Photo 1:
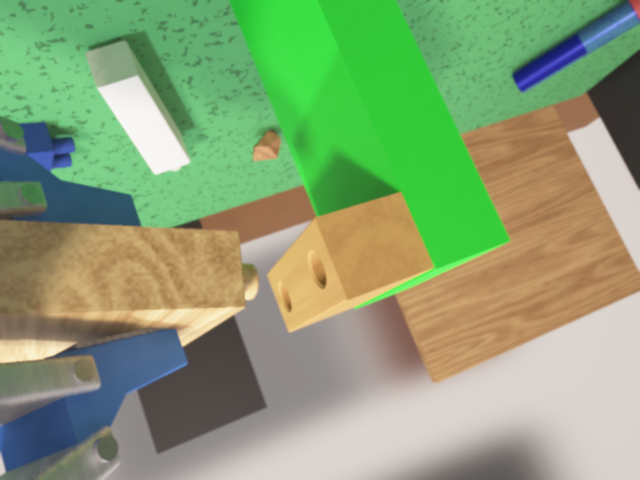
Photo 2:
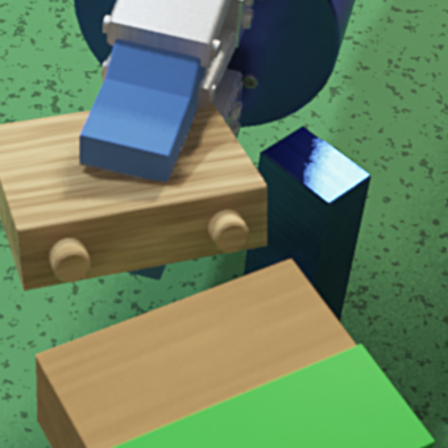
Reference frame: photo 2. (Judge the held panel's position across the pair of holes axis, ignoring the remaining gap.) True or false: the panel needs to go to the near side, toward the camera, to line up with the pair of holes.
True
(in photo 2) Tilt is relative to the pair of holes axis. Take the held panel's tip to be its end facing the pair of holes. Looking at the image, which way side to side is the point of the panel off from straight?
Left
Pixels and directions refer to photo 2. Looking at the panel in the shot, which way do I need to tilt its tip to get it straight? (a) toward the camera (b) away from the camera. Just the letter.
b
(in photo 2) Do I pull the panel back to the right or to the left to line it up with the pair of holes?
left
